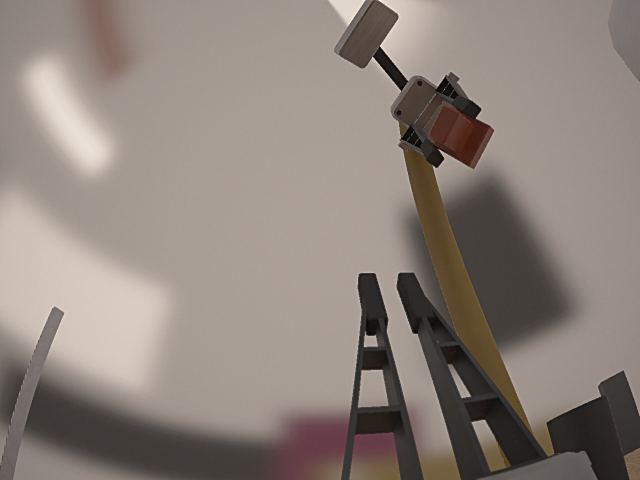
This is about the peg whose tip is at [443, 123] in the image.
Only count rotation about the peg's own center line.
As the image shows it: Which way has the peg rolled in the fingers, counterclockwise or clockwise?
Counterclockwise
